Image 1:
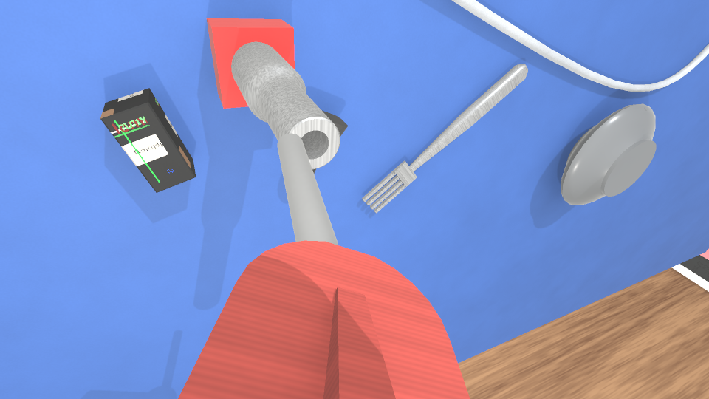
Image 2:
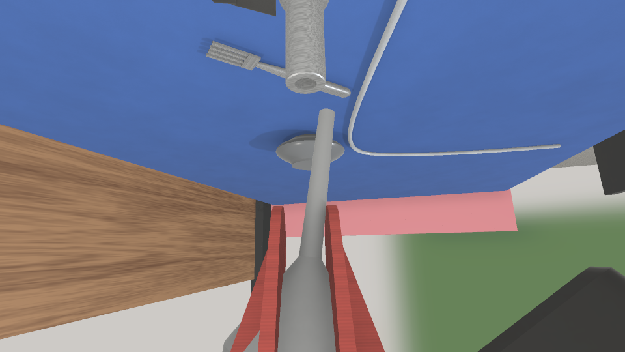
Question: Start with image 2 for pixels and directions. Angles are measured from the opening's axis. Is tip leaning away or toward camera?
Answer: away
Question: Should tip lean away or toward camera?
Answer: toward
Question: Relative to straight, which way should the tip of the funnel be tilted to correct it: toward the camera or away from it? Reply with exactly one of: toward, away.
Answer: toward
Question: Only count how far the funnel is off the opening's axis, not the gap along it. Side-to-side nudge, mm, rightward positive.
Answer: -7.1 mm
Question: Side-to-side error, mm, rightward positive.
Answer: 7.1 mm
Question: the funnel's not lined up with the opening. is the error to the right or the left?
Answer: to the right
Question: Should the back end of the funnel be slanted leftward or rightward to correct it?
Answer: It should be slanted rightward.
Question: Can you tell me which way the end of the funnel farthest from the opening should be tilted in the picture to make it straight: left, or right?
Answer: Right
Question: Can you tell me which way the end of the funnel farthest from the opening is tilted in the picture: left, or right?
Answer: Left
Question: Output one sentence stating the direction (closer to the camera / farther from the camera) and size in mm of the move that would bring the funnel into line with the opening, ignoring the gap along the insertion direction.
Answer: Move it 13.6 mm farther from the camera.
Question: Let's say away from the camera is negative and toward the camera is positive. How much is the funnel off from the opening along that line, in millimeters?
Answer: +13.6 mm
